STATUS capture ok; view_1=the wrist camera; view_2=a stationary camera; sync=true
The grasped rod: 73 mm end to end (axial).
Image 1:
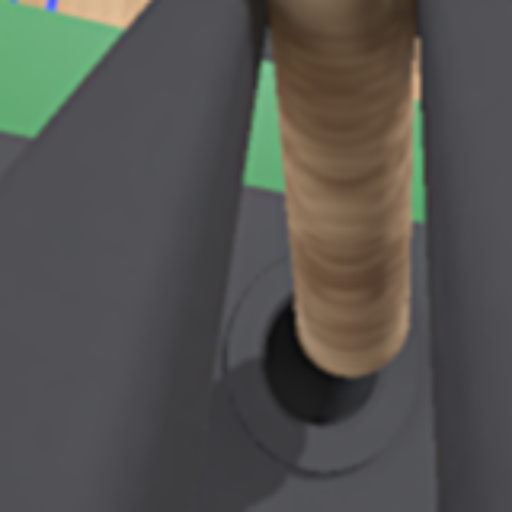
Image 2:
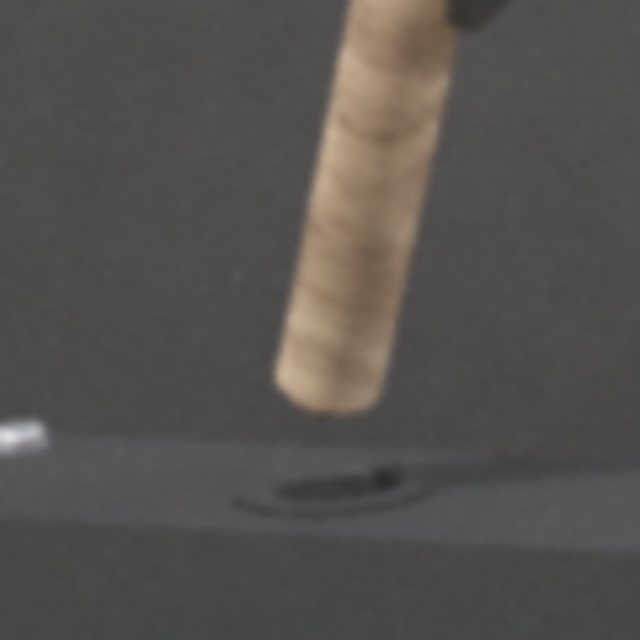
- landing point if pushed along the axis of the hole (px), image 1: (320, 340)
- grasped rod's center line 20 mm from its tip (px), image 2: (358, 240)
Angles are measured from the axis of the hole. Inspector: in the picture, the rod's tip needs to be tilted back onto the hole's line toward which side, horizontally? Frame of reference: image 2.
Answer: Right
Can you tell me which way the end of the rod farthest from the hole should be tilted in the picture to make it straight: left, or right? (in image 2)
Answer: Left
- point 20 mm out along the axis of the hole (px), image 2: (318, 300)
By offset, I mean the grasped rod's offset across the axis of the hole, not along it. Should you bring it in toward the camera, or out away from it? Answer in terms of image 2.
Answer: Out away from it
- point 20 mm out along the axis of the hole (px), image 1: (395, 330)
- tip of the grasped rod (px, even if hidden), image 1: (353, 327)
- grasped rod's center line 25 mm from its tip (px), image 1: (349, 199)
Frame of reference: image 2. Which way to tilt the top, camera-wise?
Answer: Away from the camera.
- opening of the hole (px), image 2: (333, 484)
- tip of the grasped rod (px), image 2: (326, 395)
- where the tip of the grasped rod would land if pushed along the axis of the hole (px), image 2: (333, 487)
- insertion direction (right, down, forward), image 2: [0.11, 0.97, 0.22]
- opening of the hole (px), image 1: (325, 356)
